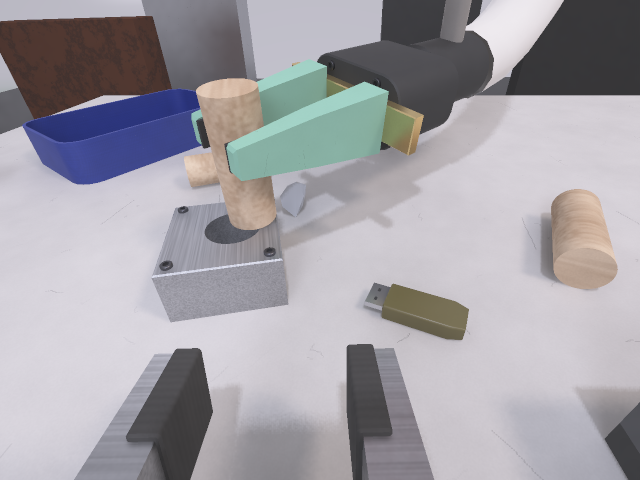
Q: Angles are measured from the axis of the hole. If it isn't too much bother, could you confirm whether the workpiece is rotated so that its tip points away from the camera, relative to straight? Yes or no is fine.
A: Yes
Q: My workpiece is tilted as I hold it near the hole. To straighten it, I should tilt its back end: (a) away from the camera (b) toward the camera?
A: a
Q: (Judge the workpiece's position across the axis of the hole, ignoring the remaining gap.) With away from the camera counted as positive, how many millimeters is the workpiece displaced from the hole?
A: 5.7 mm
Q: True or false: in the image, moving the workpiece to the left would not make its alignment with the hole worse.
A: True
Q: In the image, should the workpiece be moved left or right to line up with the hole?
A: Left
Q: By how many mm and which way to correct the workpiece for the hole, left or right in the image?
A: 11.3 mm left
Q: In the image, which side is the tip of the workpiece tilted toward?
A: Right
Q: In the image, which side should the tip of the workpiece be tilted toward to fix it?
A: Left
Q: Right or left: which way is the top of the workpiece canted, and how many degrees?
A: Left, 2 degrees
